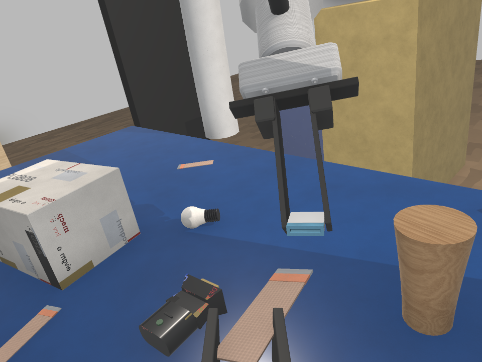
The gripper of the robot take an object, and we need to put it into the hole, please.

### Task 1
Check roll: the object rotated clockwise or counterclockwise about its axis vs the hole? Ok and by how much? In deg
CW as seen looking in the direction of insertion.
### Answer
counterclockwise, 8°
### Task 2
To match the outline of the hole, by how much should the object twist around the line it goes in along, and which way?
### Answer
Clockwise, 8°.
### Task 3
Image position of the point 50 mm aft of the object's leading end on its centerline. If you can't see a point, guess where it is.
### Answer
[240, 348]
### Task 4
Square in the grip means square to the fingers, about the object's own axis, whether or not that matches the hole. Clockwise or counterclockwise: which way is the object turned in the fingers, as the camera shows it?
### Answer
counterclockwise
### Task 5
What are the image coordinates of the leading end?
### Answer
[295, 270]
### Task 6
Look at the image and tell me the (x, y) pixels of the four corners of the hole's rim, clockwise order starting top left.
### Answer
[289, 229], [320, 229], [320, 232], [290, 232]
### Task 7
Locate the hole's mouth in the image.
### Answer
[304, 230]
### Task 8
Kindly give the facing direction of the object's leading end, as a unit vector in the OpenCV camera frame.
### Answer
[0.48, -0.30, 0.83]
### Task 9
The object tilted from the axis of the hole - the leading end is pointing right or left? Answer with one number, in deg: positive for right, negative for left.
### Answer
14
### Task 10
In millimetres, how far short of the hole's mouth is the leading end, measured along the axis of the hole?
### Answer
52.7 mm
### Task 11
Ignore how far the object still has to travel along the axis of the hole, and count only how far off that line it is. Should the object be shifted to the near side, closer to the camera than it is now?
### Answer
No
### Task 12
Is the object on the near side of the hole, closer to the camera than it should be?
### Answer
Yes
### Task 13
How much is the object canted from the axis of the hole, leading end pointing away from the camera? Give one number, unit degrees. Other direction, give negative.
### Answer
-5
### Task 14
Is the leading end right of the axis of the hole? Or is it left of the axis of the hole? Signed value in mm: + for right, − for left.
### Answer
-1.0
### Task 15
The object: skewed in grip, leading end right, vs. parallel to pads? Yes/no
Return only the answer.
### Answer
yes
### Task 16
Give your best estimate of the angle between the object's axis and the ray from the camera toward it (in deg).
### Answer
38°
